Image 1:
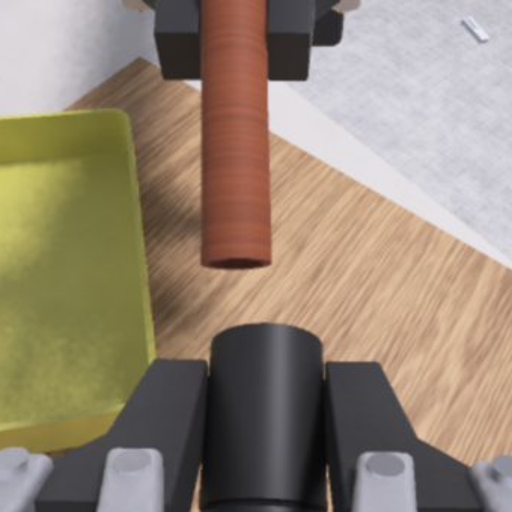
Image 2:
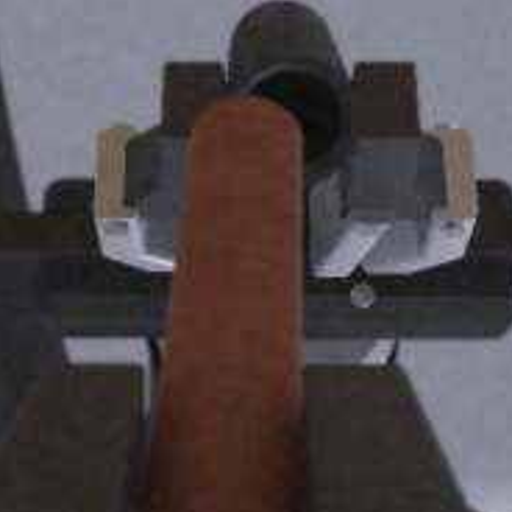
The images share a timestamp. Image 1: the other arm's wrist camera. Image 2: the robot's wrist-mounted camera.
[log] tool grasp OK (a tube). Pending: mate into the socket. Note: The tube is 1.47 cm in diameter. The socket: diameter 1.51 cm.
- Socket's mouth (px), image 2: (291, 122)
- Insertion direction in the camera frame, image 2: [0.03, -0.27, 0.96]
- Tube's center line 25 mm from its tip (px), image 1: (235, 149)
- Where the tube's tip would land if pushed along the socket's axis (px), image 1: (231, 352)
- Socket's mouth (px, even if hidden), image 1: (266, 347)
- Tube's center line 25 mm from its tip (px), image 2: (237, 275)
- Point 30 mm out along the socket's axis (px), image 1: (269, 215)

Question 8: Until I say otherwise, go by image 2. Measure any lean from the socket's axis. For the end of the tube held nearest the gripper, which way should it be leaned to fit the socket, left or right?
right
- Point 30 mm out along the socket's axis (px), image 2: (300, 185)
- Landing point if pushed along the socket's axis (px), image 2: (246, 105)
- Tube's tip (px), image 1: (236, 264)

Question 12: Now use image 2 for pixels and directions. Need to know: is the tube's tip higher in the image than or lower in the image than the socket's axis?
Higher

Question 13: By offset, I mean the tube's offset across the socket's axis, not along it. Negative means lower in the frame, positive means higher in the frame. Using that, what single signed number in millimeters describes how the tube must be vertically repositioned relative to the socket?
-2.5 mm
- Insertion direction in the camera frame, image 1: [-0.02, 0.83, -0.55]

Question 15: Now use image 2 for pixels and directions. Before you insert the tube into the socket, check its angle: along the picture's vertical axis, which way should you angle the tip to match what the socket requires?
Down

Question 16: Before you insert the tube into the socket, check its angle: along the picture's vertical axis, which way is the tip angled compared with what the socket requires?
Up
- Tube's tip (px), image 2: (246, 141)

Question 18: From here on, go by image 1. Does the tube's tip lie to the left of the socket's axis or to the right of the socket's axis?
Left
